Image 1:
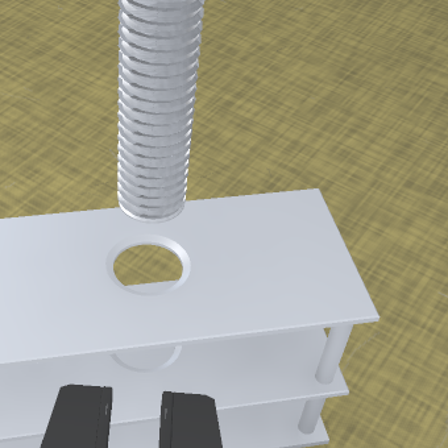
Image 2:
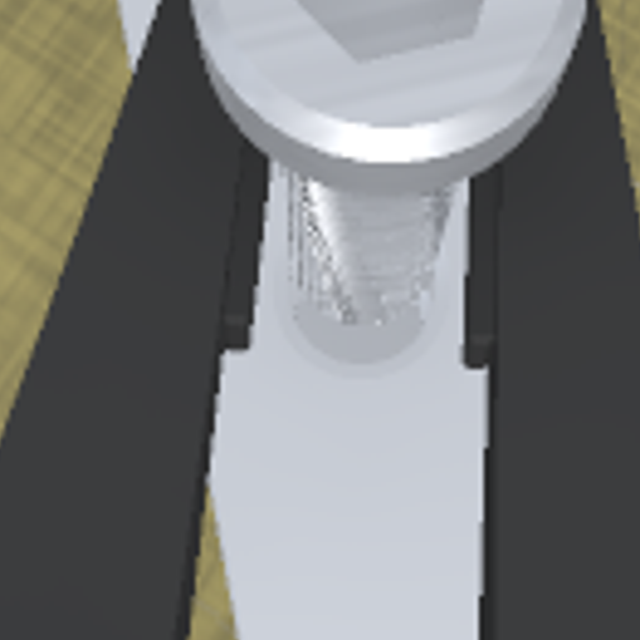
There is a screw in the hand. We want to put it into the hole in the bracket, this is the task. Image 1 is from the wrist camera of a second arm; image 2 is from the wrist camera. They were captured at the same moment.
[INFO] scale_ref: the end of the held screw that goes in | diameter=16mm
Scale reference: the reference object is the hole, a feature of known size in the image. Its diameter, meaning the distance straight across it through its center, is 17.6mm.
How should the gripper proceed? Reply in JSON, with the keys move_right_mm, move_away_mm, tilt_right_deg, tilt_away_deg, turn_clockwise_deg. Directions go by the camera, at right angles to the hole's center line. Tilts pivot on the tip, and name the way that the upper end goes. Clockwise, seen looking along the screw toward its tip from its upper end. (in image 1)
{"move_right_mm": 0.0, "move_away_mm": -0.2, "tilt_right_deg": 0, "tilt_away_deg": 0, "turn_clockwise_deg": 0}
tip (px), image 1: [151, 201]
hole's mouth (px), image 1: [148, 264]
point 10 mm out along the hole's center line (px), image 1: [149, 235]
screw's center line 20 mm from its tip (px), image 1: [155, 130]
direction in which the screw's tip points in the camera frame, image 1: [-0.04, 0.64, 0.77]
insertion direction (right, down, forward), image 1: [-0.04, 0.64, 0.77]
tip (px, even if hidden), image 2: [363, 251]
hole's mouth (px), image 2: [361, 285]
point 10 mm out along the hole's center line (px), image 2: [363, 270]
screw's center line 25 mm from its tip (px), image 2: [368, 200]
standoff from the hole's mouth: 21 mm
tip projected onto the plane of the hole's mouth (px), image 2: [360, 285]
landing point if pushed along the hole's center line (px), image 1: [148, 263]
